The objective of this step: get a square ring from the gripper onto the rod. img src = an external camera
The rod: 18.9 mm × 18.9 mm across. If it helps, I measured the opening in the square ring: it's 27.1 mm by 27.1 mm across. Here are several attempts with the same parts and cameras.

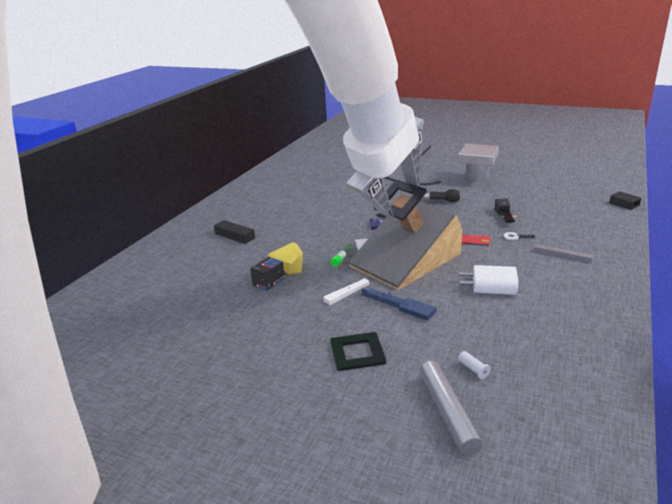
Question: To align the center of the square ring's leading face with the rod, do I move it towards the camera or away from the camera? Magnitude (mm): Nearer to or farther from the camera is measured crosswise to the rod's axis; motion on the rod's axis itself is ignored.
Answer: 2 mm towards
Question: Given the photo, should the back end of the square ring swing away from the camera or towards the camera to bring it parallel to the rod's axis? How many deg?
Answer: 0.1° towards
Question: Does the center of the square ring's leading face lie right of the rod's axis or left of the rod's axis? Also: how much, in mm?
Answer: 1 mm left
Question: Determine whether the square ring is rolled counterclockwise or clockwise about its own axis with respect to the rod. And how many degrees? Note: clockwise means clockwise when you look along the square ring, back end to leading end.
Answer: 0.0°

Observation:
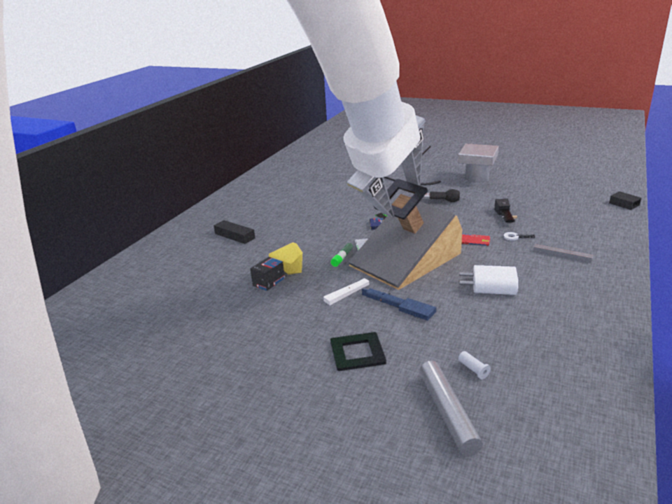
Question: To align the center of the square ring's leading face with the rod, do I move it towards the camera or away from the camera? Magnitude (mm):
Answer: 0 mm
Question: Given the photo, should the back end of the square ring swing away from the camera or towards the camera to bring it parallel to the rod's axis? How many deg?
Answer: 0.0°
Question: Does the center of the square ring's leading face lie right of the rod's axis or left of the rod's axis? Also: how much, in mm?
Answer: 0 mm
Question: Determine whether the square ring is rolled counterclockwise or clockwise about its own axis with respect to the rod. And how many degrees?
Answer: 0.0°

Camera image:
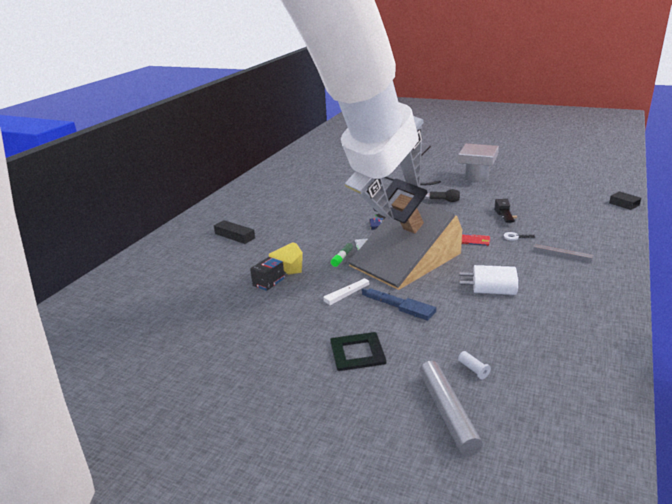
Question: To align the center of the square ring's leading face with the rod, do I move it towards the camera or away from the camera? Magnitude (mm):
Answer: 4 mm away
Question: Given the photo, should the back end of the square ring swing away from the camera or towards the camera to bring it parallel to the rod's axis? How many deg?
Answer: 6.7° away
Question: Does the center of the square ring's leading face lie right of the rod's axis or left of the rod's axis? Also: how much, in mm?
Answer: 1 mm left
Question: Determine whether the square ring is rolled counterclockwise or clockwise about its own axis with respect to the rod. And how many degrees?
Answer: 0.0°

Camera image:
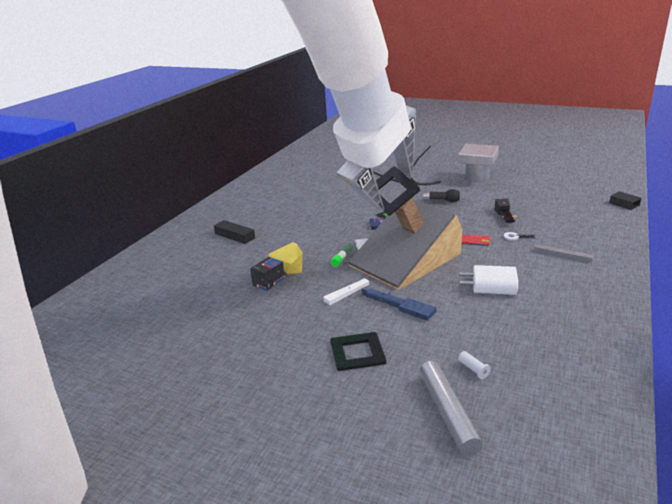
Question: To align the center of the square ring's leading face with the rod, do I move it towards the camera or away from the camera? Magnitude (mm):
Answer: 6 mm towards
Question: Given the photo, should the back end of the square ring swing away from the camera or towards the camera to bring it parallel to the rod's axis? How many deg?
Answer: 13.1° away
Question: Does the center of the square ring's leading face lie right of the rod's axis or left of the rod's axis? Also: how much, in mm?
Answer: 5 mm left
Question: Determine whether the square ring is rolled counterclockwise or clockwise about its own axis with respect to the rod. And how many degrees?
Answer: 15.2° clockwise
